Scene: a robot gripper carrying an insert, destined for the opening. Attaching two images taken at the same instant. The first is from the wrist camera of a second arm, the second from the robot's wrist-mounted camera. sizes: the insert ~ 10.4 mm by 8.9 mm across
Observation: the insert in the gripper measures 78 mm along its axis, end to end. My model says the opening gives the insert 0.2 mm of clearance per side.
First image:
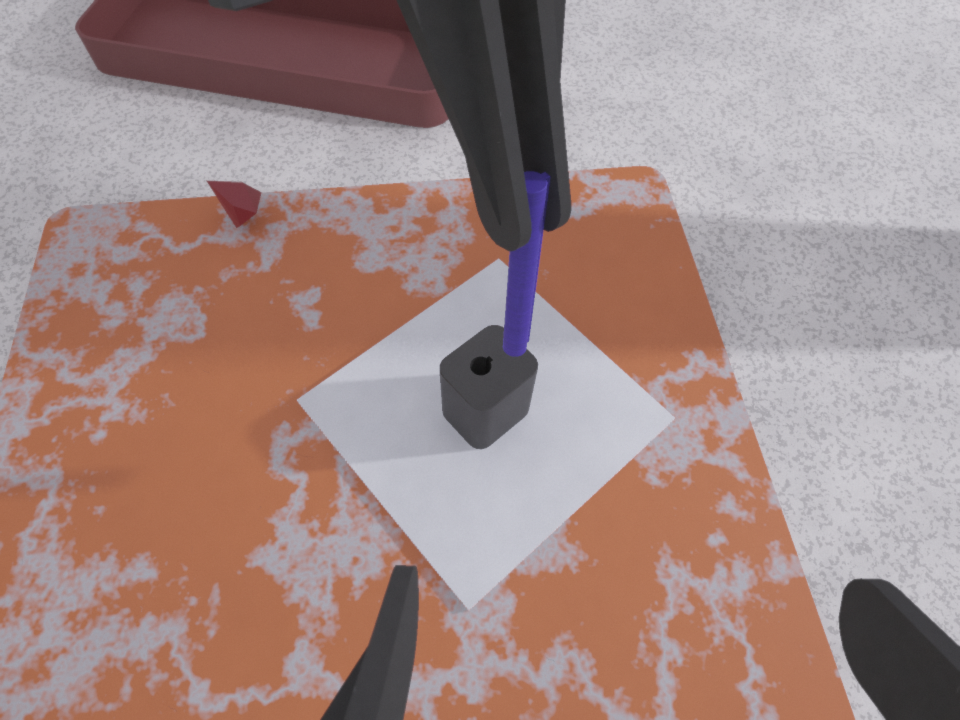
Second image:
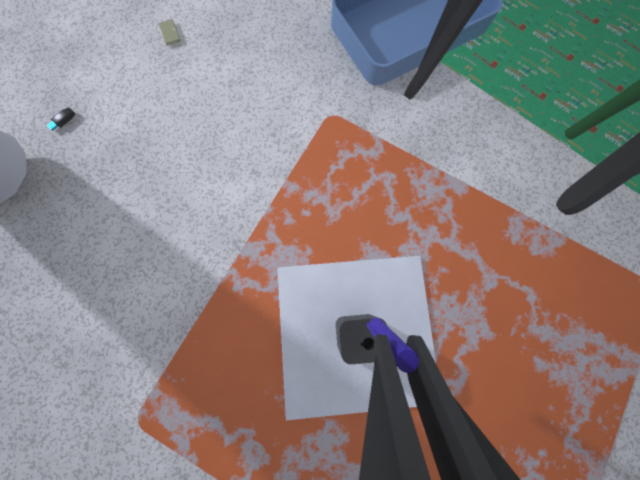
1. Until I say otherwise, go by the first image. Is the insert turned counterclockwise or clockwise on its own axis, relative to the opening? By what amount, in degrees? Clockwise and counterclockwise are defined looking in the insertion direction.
6 deg clockwise
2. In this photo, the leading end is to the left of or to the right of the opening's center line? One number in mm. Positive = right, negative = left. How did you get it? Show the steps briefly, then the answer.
Leading end at (514, 347), opening at (480, 365)
Gap along the axis ≈ 39.6 mm
Pushed straight in, it lands at (508, 393)
Its miss has a component of 29.8 px right
Scale that way ≈ 2.32 px/mm
Offset = 29.8 / 2.32 = 12.8 mm
Answer: 12.8
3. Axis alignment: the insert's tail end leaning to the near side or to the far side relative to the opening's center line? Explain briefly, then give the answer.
If it were straight, the insert would be seen about 30° from end-on
It's seen about 35° from end-on
Its tail end leans 35 - 30 = 5° to the far side, so its leading end points to the near side
Answer: Far side
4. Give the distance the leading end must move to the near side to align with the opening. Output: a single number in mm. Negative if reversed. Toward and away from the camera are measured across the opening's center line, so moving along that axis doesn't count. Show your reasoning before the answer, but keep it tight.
The first image: leading end at (514, 347), opening at (480, 365)
The second image: leading end at (376, 324), opening at (368, 343)
Let g be the gap along the axis, d the offset away from the first image's camera, and s the offset to the right in the first image
s ≈ 12.9 mm
In the first image it looks 7.6 mm out along the axis: 0.48 g + 0.88 d - 0.04 s = 7.6
In the second image it looks -12.1 mm across the axis (down is positive): 1.0 d + 0.01 s = -12.1
Solving: g = 39.3 mm, d = -12.2 mm
Answer: -12.2
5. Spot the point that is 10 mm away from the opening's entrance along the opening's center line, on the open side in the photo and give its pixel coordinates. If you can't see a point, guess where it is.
(481, 354)
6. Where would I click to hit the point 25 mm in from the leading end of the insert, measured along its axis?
(518, 304)
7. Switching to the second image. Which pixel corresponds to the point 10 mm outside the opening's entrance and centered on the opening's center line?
(371, 346)
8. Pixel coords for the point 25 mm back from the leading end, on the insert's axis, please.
(383, 332)
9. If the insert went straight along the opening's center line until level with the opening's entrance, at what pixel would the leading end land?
(366, 319)
